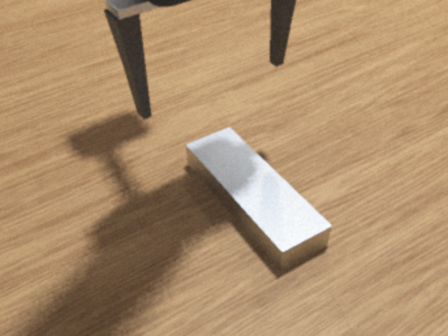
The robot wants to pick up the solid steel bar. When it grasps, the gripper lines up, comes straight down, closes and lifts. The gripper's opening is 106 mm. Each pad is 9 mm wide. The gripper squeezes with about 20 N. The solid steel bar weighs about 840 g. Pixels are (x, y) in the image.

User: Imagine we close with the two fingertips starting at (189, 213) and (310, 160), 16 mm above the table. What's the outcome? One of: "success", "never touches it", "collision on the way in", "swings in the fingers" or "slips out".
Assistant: success
